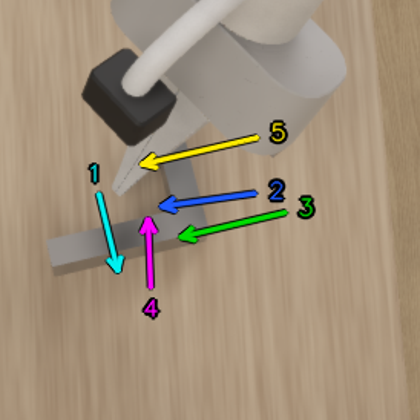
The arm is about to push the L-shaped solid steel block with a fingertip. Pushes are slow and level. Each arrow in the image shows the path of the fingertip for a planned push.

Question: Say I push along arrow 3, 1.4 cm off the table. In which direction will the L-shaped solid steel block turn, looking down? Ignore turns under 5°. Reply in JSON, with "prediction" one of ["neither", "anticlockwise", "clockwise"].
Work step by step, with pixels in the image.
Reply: The push goes from [285, 212] to [181, 236].
In the image, it goes mostly left.
The center of mass is at [146, 208].
The push's line passes below the center of mass.
Pushing left, below the center of mass, turns it clockwise.
Answer: {"prediction": "clockwise"}
